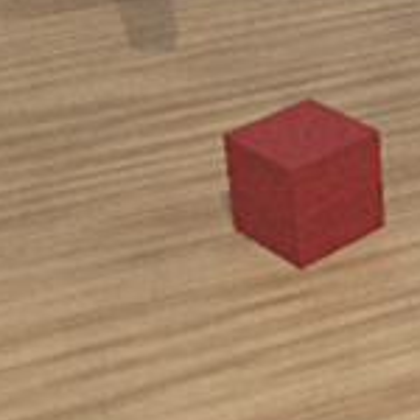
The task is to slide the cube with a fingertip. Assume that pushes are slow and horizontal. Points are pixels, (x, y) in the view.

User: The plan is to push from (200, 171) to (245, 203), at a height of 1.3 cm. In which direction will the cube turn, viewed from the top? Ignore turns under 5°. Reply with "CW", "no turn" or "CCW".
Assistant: CCW
